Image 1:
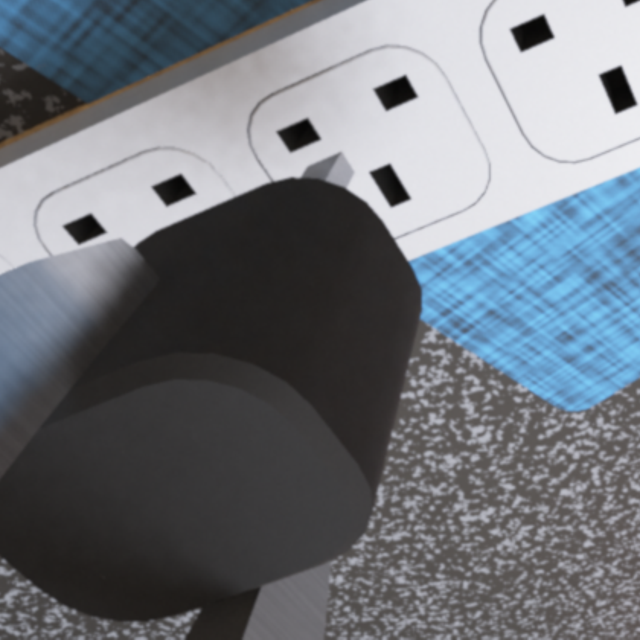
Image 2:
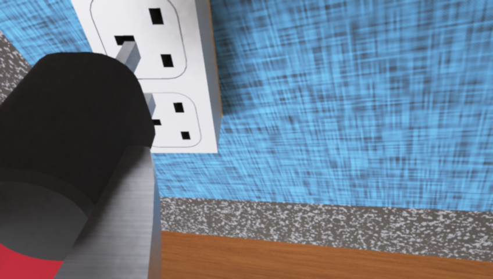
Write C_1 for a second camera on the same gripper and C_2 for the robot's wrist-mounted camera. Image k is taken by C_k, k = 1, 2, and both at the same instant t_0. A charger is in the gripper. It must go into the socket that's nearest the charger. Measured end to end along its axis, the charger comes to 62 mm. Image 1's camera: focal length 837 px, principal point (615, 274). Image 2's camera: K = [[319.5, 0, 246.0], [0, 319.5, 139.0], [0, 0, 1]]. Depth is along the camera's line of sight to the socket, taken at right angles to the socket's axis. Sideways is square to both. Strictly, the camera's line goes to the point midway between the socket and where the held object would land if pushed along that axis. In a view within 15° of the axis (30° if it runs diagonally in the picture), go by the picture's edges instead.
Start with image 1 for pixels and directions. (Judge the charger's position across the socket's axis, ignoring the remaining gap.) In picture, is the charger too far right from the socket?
No
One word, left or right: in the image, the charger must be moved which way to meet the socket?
right
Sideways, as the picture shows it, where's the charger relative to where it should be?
Too far left
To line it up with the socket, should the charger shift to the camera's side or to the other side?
the camera's side
